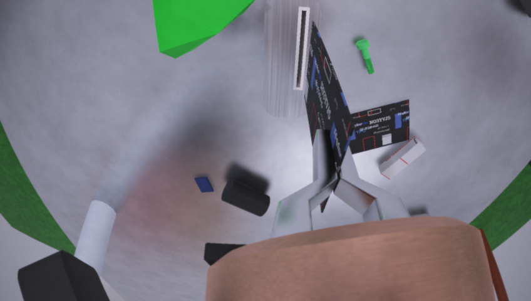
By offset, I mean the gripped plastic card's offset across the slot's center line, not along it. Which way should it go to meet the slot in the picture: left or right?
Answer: Left
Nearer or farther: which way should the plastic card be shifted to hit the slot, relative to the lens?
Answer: Nearer
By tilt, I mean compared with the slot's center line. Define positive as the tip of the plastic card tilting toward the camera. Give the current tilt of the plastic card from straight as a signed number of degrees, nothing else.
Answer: 8
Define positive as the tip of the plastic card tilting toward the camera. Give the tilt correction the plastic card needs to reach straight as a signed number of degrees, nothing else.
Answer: -8
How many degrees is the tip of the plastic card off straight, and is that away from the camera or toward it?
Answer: 8°, toward the camera
